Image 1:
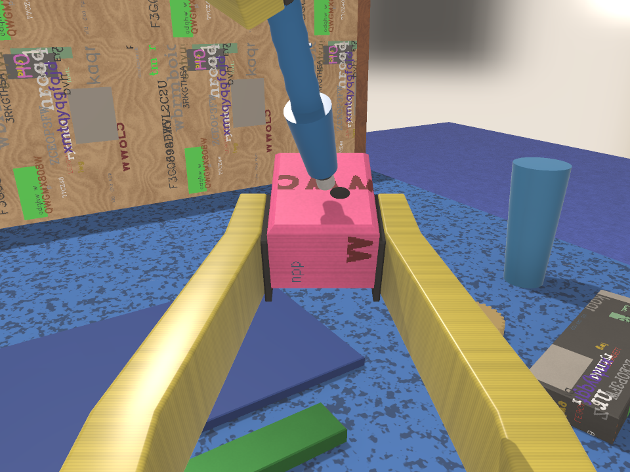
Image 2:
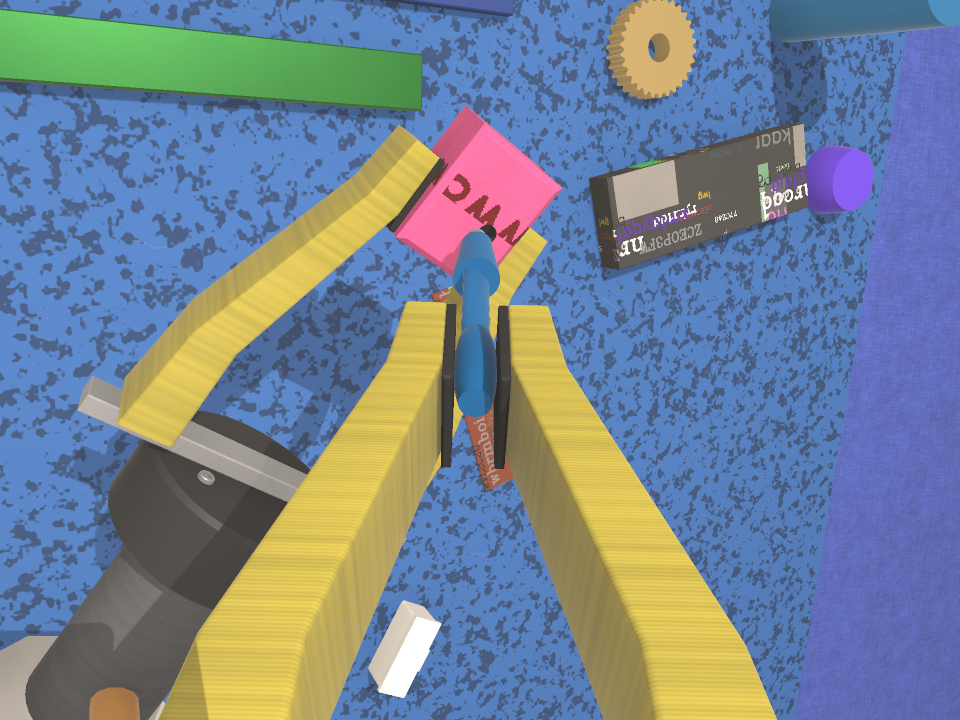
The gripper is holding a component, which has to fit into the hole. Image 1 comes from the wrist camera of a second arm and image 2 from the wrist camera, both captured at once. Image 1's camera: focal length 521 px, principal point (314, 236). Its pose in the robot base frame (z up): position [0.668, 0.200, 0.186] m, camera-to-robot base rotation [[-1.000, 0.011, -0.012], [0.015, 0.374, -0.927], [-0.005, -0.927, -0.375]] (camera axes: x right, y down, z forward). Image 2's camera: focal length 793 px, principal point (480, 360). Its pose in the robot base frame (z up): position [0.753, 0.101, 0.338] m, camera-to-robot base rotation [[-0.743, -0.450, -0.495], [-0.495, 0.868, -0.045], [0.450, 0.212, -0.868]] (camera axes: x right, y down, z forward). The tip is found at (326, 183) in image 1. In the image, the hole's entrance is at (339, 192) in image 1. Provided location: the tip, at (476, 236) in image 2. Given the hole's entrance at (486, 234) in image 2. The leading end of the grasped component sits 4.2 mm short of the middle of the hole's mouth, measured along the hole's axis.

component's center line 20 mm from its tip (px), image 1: (312, 127)
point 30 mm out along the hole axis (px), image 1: (343, 93)
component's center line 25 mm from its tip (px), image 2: (476, 277)
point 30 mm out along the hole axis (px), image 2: (519, 279)
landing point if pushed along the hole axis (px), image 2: (472, 231)
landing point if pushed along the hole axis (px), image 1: (326, 196)

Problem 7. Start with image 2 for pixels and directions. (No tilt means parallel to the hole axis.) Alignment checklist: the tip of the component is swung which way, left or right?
right

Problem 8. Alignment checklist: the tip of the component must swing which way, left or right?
left

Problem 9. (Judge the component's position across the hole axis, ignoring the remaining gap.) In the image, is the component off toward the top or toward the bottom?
Top

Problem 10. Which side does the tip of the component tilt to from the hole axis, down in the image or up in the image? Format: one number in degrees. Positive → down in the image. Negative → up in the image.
-1
